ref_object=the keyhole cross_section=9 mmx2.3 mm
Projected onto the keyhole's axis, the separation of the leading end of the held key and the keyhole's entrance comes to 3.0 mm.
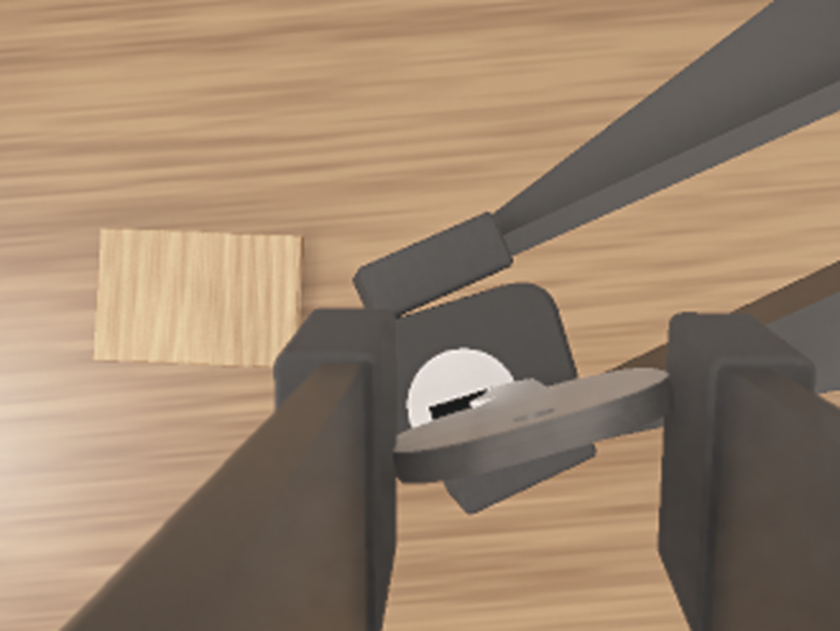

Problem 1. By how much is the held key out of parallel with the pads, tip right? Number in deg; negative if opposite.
-3.0
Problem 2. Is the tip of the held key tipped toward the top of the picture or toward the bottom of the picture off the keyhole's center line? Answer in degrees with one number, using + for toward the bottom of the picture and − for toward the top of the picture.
0.5
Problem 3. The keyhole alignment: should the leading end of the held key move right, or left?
Left
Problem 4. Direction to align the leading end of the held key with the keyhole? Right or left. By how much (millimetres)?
4.6 mm left
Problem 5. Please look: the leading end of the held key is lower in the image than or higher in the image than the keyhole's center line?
Higher
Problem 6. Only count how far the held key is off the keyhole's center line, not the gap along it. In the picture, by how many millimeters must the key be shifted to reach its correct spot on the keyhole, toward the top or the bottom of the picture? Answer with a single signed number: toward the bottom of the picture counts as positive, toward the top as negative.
+1.8 mm
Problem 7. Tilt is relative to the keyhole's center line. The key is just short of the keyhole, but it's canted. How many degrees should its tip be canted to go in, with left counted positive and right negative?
-1.7°
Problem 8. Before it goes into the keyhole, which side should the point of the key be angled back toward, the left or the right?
It should be angled back toward the right.
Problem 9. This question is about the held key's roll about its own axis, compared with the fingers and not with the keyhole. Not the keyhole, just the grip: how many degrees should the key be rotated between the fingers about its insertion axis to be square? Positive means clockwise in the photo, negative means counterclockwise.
16.1°
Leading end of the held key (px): (499, 393)
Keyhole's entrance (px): (463, 404)
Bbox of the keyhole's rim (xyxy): [428, 386, 498, 423]
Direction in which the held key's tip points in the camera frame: [-0.05, -0.05, 1.00]
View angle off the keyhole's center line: 5.5°
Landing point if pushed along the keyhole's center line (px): (498, 391)
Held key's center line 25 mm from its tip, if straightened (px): (510, 413)
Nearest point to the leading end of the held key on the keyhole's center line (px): (463, 407)
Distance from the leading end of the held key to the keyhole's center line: 4.9 mm
